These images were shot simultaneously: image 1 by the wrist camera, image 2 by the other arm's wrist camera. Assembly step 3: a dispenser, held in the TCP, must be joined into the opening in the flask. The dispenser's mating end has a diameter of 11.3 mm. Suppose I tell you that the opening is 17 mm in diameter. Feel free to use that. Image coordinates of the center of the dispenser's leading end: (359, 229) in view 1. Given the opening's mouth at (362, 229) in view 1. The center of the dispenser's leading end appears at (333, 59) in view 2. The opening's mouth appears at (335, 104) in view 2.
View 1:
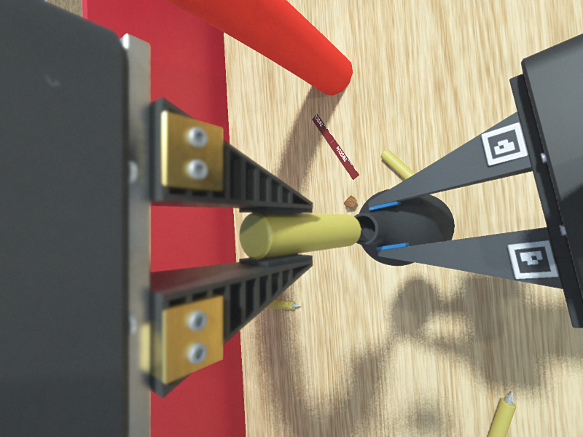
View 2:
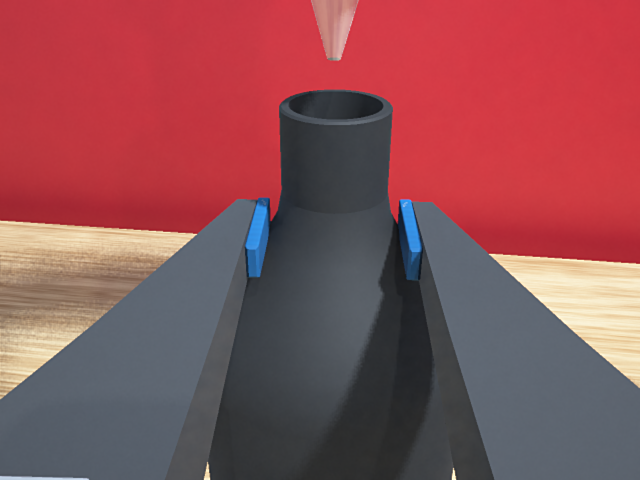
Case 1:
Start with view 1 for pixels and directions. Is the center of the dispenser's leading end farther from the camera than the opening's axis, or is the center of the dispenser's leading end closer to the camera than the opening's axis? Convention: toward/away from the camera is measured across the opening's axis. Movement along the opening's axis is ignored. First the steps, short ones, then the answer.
View 1: tip at (359, 229), opening at (362, 229)
View 2: tip at (333, 59), opening at (335, 104)
Let g be the gap along the axis, d the offset away from view 1's camera, and s the offset downward in view 1
s ≈ 0.2 mm
In view 1 it looks 1.7 mm out along the axis: 0.44 g + 0.9 d = 1.7
In view 2 it looks 7.5 mm out along the axis: 0.96 g + 0.29 d + 0.03 s = 7.5
Solving: g = 8.5 mm, d = -2.3 mm
=> Closer
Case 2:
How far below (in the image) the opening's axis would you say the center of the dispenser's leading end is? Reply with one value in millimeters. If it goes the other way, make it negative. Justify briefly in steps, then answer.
Tip at (359, 229), opening at (362, 229)
Gap along the axis ≈ 8.5 mm
Pushed straight in, it lands at (366, 229)
Its miss has a component of 0.3 px down in the image
Scale that way ≈ 1.6 px/mm
Offset = 0.3 / 1.6 = 0.2 mm
=> 0.2
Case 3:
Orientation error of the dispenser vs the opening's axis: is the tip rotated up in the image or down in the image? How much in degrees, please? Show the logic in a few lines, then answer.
Tip at (359, 229)
50 mm back along its center line: (311, 232)
If it were straight, that would be at (311, 232)
The difference has a component of 0.1 px down in the image
At about 2.1 px/mm, that's 0.1 / 2.1 = 0.0 mm
Its rear end leans asin(0.0 / 50) = 0° that way
=> 0°
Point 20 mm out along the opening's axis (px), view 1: (346, 229)
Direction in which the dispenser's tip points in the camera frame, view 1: [0.64, 0.00, 0.77]
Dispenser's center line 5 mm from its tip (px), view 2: (334, 28)
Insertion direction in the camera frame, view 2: [0.00, 0.88, 0.48]
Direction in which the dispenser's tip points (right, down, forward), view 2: [0.00, 0.88, 0.48]
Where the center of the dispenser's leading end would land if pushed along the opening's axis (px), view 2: (333, 108)
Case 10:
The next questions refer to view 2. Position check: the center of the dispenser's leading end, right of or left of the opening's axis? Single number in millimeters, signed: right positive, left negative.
-0.5
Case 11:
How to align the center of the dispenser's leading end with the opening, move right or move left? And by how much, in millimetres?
Right, 0.5 mm
